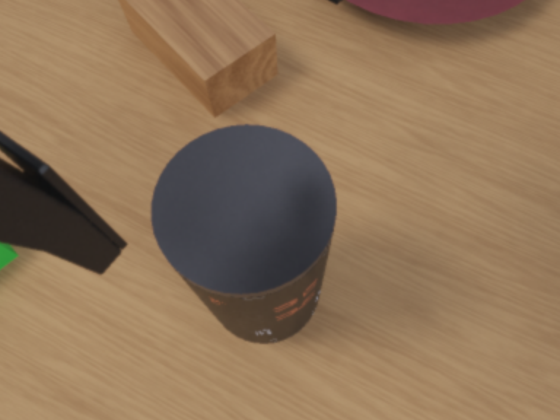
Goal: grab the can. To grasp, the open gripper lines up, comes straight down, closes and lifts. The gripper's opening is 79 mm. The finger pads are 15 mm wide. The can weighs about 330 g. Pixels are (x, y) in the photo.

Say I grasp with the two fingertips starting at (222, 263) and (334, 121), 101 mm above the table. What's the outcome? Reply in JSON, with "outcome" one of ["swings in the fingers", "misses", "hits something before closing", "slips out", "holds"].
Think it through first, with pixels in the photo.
Way in: a finger hits the can at (196, 236).
Answer: {"outcome": "hits something before closing"}
